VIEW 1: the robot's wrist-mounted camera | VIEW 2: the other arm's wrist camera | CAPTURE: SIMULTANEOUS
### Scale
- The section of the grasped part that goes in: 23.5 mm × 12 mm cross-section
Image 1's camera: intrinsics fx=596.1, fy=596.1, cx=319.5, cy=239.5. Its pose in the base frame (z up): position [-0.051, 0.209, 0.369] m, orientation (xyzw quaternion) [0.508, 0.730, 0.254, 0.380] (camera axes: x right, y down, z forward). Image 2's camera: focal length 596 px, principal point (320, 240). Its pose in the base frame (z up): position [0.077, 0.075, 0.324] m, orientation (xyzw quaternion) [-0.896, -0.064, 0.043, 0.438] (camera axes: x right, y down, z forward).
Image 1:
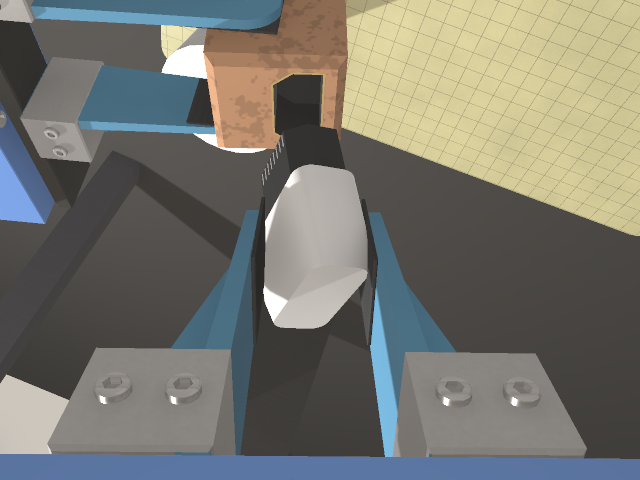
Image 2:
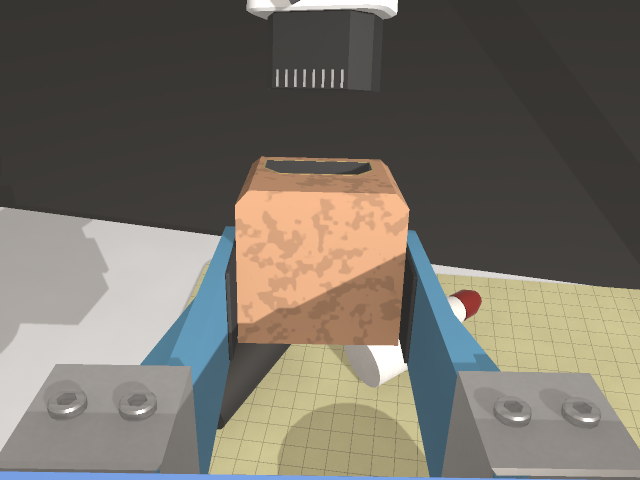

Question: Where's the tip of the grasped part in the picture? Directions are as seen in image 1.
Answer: (294, 157)
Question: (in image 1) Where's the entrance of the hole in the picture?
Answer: (297, 110)
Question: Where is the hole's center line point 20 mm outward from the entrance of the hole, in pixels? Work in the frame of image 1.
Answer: (296, 168)
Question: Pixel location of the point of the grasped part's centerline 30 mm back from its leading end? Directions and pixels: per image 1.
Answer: (312, 261)
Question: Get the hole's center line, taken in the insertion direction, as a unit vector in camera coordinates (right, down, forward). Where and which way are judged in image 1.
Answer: [0.00, -0.83, 0.56]
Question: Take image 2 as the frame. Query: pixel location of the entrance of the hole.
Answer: (318, 167)
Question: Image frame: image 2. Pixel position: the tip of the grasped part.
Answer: (318, 91)
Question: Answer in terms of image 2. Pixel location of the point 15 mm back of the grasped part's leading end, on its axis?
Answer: (321, 17)
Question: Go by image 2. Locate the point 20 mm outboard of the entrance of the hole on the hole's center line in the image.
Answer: (320, 75)
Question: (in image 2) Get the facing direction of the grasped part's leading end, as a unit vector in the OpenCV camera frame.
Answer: [-0.03, 0.98, 0.20]
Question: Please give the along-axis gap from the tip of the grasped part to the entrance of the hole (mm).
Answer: 16.7 mm
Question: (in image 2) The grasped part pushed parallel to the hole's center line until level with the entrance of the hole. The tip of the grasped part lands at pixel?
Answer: (317, 167)
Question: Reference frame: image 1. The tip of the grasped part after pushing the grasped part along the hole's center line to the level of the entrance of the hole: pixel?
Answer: (296, 109)
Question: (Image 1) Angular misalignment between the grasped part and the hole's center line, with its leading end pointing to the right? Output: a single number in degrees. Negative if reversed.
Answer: -9
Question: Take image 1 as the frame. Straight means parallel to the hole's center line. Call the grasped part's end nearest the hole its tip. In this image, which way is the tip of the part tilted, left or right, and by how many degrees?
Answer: Left, 9 degrees
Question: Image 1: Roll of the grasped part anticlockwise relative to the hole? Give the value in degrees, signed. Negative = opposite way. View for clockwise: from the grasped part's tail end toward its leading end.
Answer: -21
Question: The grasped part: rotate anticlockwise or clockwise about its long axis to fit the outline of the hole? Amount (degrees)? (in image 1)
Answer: Anticlockwise, 21 degrees
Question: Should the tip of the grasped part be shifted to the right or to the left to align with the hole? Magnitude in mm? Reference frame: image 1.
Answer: Right, 0.4 mm
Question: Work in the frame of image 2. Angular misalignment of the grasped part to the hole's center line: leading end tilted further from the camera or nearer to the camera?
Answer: Nearer
